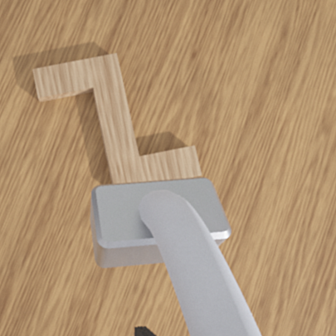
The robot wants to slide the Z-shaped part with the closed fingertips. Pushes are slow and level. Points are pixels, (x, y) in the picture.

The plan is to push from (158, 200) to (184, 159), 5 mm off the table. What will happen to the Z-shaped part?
It slides, and turns counterclockwise by about 15° (seen from above).

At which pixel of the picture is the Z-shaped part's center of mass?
(115, 123)

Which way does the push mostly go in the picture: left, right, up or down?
up
